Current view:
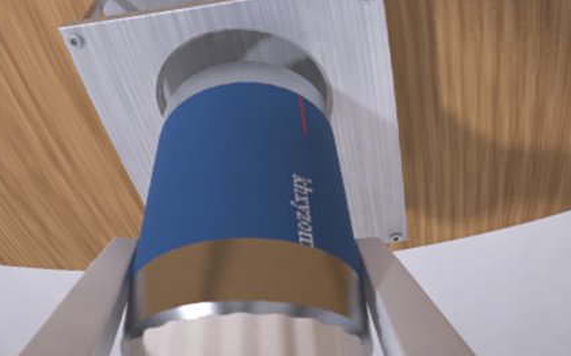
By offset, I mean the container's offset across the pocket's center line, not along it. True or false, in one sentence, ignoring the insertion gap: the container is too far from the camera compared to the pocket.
True, it is too far from the camera.
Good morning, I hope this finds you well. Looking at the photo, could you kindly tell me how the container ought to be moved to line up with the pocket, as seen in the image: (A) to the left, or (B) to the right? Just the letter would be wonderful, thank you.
A
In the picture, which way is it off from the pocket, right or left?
right
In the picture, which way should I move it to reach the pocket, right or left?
left
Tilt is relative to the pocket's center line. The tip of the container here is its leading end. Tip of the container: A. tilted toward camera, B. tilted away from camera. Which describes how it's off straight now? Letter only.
B
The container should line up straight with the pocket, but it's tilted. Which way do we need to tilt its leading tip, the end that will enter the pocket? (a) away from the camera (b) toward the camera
b
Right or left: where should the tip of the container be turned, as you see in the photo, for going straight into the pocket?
right
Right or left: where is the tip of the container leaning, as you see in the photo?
left
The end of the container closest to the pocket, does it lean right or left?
It leans left.
